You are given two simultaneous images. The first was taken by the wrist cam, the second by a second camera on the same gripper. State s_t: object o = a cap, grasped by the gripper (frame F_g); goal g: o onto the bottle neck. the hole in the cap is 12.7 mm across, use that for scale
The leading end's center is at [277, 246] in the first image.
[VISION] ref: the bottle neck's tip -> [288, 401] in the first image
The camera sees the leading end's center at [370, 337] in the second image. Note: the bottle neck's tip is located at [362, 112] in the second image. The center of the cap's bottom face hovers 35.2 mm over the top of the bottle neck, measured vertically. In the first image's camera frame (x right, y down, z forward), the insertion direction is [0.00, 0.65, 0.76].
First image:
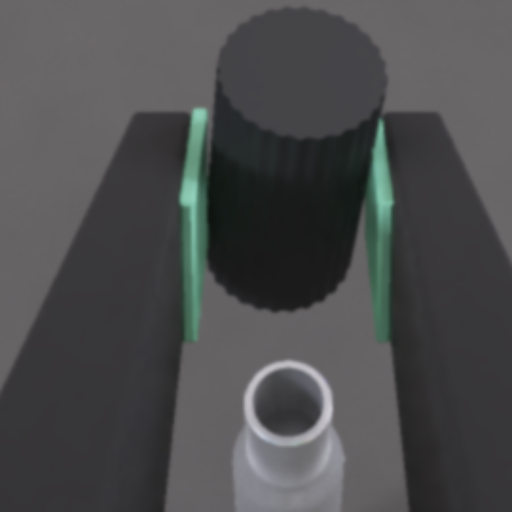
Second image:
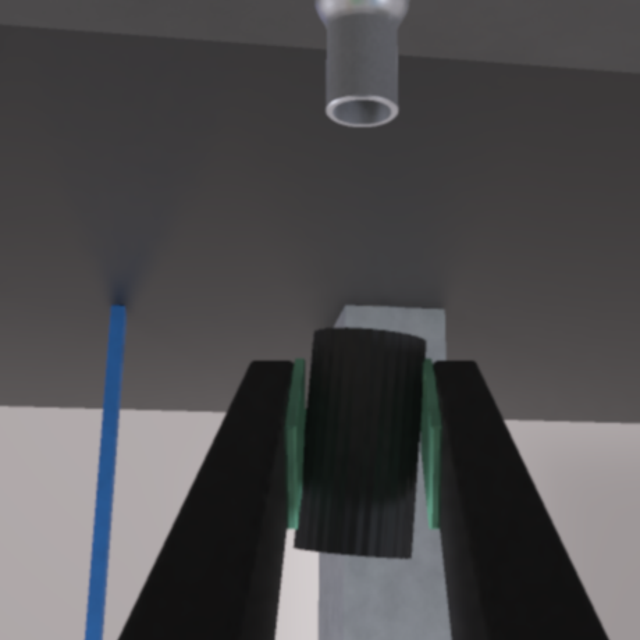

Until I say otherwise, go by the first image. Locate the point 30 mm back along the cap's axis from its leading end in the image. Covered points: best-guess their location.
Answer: [301, 75]

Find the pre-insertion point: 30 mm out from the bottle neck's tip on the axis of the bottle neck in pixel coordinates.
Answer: [288, 294]

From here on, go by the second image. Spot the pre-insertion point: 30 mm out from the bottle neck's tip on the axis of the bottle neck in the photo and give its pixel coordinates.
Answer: [362, 297]

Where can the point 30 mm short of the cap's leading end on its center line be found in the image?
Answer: [352, 546]

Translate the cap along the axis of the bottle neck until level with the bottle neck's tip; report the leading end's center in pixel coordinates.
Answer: [369, 121]

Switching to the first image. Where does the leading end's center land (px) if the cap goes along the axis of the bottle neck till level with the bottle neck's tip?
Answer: [279, 377]

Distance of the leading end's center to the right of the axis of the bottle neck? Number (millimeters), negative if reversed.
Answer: -1.2

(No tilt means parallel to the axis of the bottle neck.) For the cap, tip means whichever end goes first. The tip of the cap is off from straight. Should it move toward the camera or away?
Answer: away

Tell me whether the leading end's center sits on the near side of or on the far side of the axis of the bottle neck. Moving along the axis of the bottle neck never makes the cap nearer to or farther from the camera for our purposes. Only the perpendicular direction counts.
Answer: Far side

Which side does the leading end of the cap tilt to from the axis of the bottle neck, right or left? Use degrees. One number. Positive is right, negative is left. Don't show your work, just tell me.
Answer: -5

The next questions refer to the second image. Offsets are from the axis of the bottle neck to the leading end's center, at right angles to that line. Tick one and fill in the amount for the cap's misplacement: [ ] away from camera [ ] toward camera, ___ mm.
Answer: Away from camera, 3.3 mm

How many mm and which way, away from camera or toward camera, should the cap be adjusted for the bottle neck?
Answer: 3.3 mm toward the camera.

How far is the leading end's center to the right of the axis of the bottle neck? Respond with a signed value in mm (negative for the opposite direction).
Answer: 1.2

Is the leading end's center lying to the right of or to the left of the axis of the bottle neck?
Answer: Right
